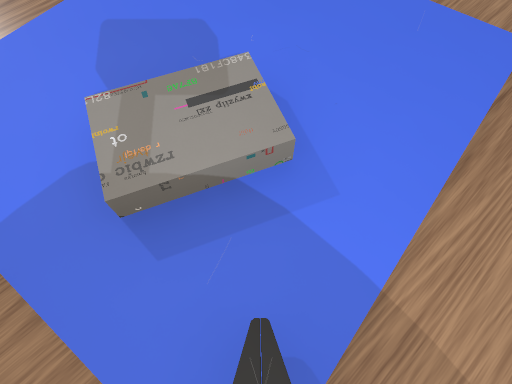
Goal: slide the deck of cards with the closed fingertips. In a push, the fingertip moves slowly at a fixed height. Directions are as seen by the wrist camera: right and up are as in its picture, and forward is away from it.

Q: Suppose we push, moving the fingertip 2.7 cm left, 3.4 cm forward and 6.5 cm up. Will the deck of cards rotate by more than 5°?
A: No.

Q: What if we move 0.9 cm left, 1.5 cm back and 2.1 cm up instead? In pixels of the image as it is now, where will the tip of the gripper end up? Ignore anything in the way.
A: (231, 273)

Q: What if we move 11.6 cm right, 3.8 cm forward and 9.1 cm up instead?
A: (502, 99)
